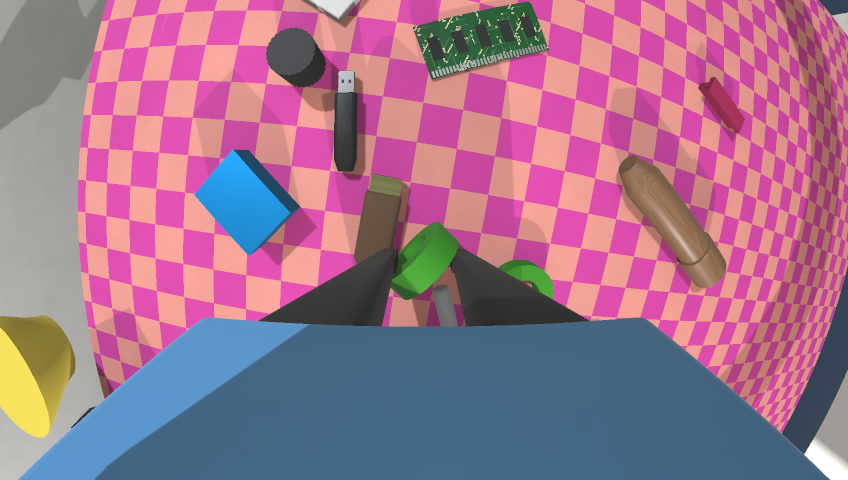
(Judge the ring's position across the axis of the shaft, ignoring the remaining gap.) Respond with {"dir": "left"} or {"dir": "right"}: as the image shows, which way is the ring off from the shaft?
{"dir": "left"}
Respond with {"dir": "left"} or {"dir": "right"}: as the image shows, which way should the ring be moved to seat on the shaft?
{"dir": "right"}
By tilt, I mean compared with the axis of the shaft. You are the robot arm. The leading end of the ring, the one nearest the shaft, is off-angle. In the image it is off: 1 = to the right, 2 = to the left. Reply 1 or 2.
1
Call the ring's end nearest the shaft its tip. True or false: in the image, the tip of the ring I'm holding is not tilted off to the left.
True
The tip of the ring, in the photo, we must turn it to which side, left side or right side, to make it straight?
left
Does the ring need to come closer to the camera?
No.
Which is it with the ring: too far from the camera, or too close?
Too close to the camera, 5.3 mm.
